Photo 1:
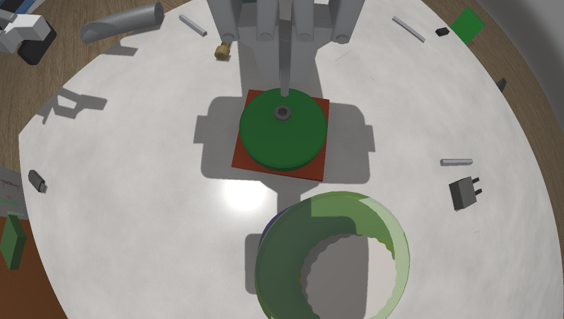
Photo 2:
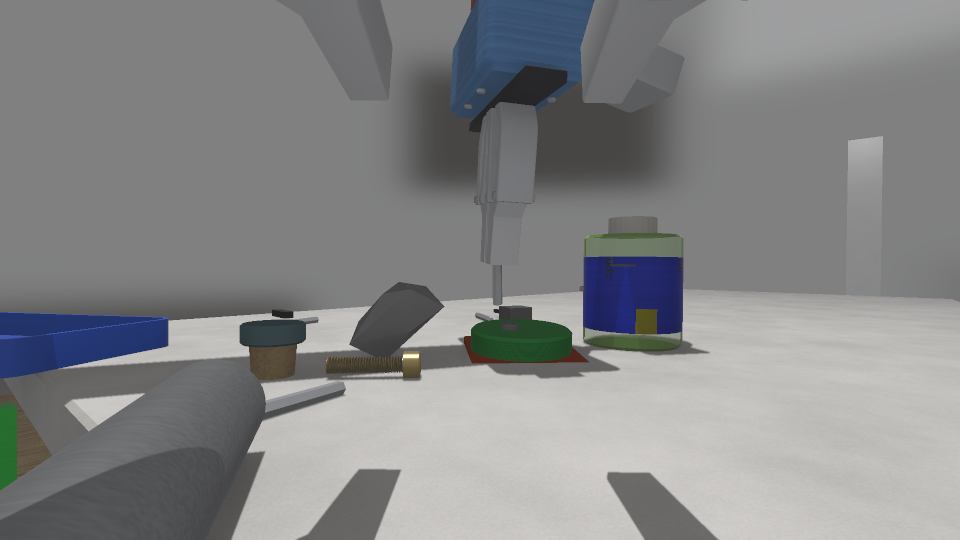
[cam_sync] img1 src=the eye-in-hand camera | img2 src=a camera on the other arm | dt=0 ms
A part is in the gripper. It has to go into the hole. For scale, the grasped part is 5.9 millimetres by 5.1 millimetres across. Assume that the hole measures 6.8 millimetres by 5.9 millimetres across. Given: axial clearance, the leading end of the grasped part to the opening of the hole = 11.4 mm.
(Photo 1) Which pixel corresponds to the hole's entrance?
[282, 111]
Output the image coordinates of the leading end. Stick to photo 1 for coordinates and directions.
[284, 93]
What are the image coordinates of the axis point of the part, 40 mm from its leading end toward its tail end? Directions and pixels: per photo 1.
[284, 49]
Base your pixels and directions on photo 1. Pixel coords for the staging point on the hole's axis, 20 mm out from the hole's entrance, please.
[282, 96]
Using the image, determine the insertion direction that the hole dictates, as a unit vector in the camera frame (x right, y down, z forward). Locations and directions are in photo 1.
[0.00, 0.27, 0.96]
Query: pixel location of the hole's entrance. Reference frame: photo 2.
[509, 323]
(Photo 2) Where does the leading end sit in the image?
[497, 304]
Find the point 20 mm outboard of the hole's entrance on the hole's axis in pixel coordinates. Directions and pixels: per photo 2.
[510, 290]
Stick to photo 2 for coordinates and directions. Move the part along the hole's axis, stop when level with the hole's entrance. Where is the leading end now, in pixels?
[497, 323]
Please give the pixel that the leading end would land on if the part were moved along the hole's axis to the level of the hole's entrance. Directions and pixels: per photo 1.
[284, 102]
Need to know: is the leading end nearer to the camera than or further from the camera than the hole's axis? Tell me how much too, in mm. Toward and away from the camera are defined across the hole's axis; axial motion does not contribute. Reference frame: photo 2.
nearer, 1.0 mm
